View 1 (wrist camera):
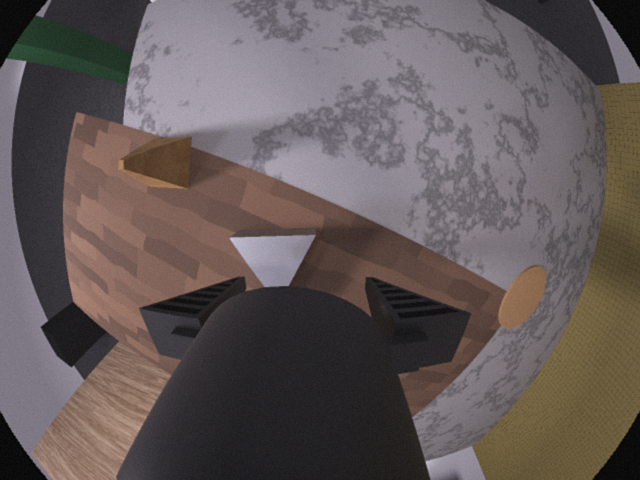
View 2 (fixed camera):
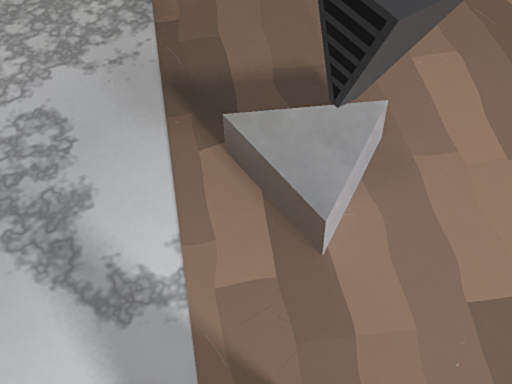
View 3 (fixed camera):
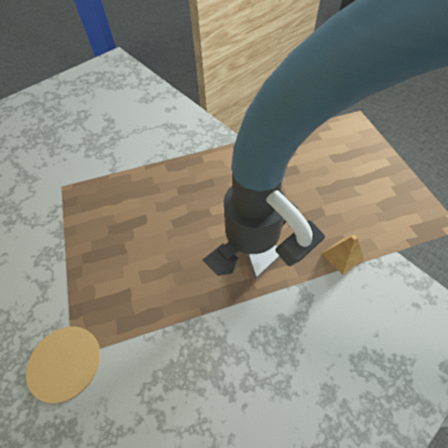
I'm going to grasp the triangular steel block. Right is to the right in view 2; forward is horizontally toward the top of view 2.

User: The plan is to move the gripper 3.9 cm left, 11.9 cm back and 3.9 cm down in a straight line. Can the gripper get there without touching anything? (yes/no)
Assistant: no
